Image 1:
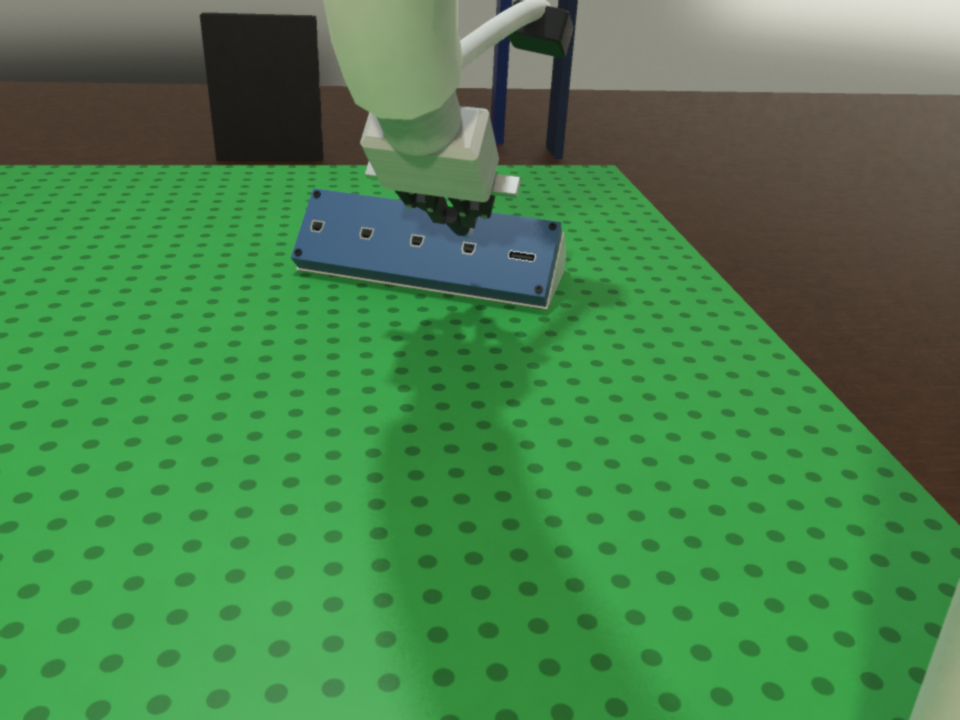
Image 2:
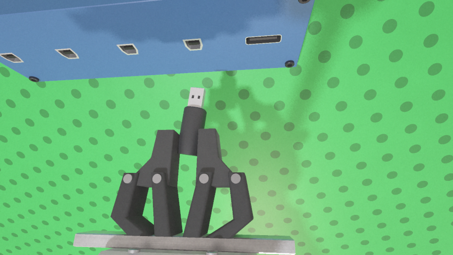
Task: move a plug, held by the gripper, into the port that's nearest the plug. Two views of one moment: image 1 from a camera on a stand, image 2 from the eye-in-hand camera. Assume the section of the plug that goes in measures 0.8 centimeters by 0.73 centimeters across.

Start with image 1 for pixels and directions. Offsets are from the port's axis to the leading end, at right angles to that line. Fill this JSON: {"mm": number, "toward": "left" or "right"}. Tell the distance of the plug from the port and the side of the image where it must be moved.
{"mm": 3, "toward": "left"}
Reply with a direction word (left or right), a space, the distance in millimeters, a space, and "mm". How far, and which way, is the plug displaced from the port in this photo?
right 3 mm
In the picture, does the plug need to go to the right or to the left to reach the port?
It needs to go to the left.
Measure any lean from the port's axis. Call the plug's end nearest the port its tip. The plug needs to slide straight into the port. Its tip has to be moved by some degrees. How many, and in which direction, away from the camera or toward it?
3.4 degrees, toward the camera.
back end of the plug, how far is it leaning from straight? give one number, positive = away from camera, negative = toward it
-3.4°
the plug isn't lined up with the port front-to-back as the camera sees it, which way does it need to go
back, away from the camera
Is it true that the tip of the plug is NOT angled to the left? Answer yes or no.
yes
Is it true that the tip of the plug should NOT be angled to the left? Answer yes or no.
no
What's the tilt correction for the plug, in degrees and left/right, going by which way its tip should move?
11.4° left
